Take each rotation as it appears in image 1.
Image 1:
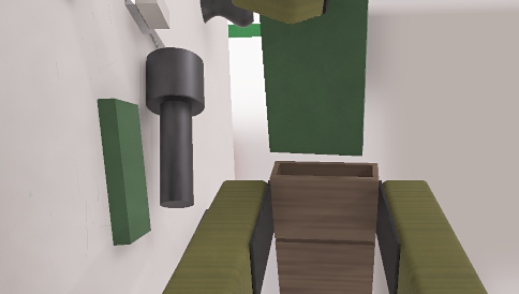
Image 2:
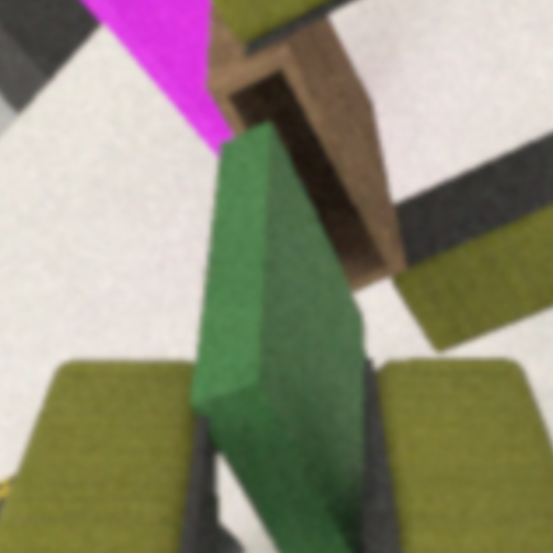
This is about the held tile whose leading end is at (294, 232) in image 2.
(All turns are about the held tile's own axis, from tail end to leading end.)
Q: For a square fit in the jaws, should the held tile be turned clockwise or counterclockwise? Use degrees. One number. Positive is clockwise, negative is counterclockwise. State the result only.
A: 24
